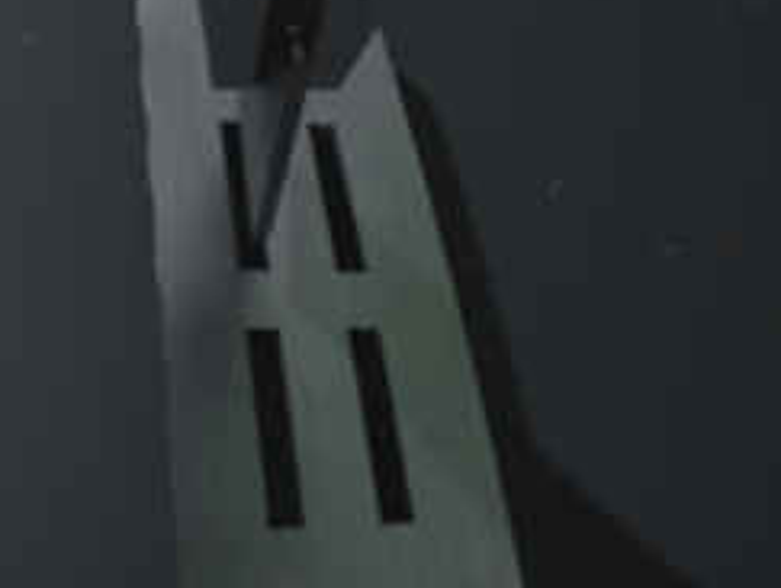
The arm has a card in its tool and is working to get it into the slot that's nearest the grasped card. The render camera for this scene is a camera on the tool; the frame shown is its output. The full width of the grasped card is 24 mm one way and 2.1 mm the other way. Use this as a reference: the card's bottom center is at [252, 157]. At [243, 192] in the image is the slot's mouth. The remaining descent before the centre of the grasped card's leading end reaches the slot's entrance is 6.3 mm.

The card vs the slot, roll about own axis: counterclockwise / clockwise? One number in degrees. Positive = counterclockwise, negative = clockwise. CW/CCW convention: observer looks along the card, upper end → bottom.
0

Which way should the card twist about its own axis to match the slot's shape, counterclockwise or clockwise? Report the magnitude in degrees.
0 degrees

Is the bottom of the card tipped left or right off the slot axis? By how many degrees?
Right, 1 degree

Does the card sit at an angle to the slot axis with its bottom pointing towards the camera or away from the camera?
Away

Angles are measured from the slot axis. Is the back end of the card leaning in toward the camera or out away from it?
toward

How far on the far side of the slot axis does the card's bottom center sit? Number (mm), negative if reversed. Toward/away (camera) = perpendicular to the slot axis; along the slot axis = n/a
0.3

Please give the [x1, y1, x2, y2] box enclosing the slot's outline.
[218, 120, 271, 272]

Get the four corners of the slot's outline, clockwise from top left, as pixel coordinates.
[218, 120], [248, 120], [271, 272], [238, 272]

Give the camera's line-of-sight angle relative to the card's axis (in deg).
37 degrees

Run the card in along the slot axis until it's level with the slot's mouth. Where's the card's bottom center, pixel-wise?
[244, 190]

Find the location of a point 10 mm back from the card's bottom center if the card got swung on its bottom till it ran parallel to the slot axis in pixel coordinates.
[265, 100]
